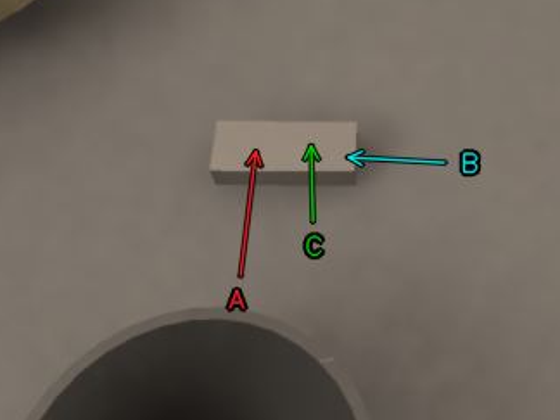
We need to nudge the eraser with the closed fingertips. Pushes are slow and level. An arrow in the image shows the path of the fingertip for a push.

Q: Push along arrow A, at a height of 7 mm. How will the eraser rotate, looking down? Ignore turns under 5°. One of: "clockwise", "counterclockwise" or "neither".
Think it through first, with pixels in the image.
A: The push goes from (240, 276) to (255, 151).
In the image, it goes mostly up.
The center of mass is at (286, 153).
The push's line passes left of the center of mass.
Pushing up, left of the center of mass, turns it clockwise.
Answer: clockwise
